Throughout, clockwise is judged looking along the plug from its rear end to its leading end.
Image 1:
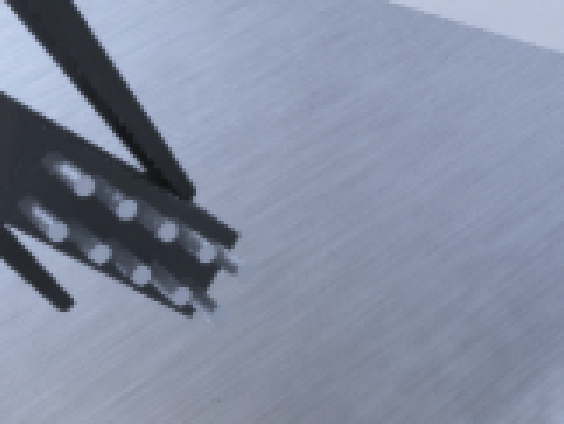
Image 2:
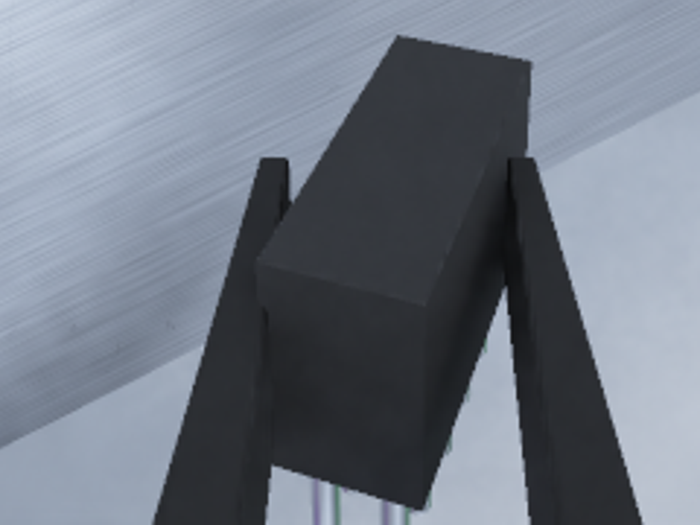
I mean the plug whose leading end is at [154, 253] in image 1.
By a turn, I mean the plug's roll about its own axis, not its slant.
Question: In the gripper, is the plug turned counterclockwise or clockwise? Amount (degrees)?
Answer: Clockwise, 19°

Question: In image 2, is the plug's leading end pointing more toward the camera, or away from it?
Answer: Away
